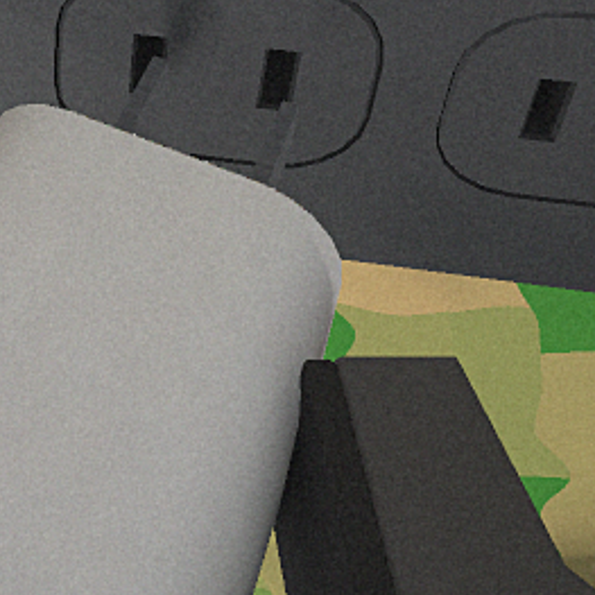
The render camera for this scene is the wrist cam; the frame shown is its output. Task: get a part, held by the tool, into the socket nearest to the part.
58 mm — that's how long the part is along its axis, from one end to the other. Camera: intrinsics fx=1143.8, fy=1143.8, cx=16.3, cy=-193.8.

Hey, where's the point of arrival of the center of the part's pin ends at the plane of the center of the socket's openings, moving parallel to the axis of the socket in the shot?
x=222, y=74
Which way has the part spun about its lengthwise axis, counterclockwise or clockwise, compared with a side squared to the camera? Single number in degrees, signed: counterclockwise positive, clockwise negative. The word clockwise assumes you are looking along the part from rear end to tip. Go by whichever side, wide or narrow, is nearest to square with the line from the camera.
12.0
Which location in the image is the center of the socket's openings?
x=212, y=73
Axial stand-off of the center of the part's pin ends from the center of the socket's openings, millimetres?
3.6 mm
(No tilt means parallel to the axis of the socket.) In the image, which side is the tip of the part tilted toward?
Right
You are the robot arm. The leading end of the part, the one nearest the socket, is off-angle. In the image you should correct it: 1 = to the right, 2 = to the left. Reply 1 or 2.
2
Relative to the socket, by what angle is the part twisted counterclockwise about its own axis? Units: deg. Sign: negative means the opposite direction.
0.4
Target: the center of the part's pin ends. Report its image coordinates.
x=222, y=101
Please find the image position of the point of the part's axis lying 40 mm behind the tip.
x=39, y=487
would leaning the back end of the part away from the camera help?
yes
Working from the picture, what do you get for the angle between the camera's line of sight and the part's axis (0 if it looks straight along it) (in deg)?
47.5°
